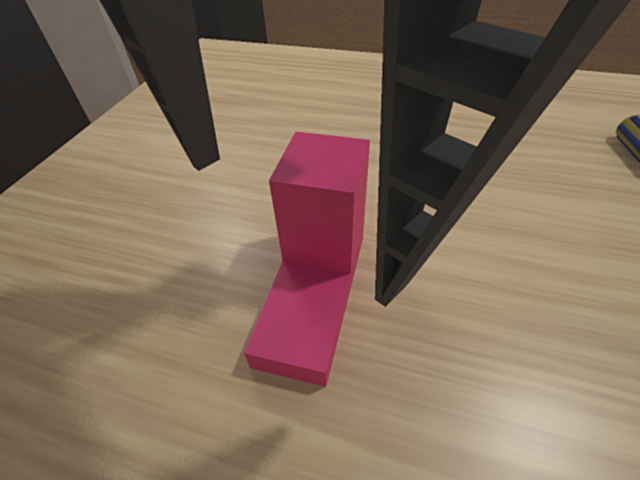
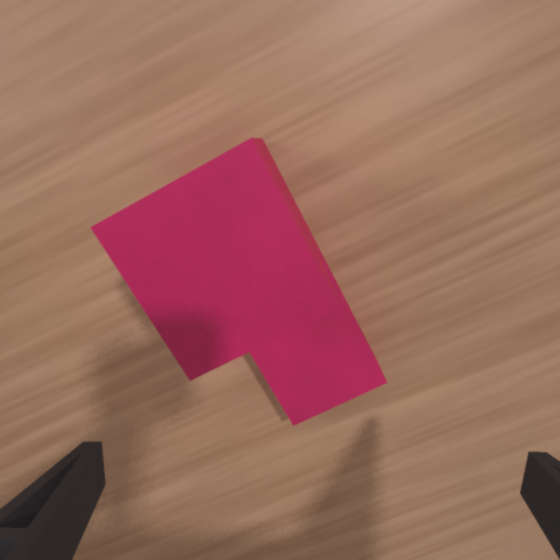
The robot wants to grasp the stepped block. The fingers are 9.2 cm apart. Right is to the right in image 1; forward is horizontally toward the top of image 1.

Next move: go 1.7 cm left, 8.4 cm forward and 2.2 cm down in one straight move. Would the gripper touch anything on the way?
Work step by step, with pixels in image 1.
Path of the gripper's tip: (283, 216) to (267, 139)
Height above the table: 7.9 cm to 5.7 cm
After 5.3 cm, a finger hits the stepped block at (353, 201).
Answer: Yes
